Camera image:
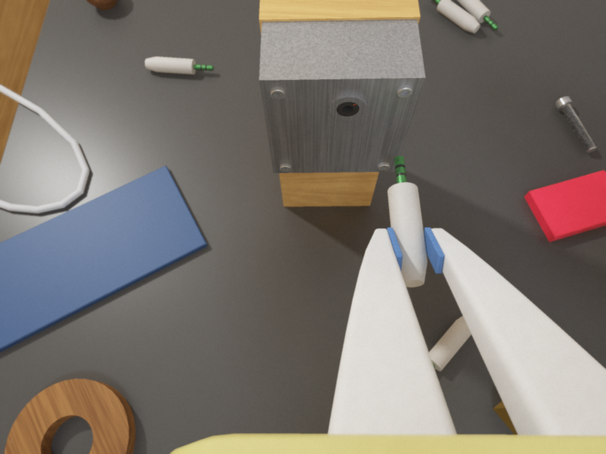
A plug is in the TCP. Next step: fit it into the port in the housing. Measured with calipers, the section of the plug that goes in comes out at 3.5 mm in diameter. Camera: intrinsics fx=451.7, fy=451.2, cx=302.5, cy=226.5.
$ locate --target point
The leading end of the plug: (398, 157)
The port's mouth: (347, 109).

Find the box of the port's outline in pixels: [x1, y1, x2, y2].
[342, 105, 353, 112]

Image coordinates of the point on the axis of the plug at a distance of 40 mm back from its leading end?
(410, 259)

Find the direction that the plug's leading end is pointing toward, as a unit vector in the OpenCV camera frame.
[0.00, -0.89, 0.46]

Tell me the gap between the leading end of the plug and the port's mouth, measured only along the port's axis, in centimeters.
1.0 cm

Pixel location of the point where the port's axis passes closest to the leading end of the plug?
(349, 132)

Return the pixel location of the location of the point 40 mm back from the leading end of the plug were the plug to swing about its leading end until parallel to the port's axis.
(409, 262)

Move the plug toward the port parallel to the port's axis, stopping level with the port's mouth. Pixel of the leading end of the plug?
(396, 135)

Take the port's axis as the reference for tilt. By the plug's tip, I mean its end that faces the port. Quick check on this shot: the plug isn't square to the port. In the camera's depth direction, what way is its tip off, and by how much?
Away from the camera, 4°

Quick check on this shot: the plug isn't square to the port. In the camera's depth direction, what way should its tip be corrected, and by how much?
Toward the camera, 4°

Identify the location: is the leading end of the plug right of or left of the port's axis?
Right

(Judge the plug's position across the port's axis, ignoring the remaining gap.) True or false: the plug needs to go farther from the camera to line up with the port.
False

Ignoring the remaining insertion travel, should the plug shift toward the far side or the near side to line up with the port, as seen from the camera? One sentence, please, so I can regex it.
It should shift toward the near side.
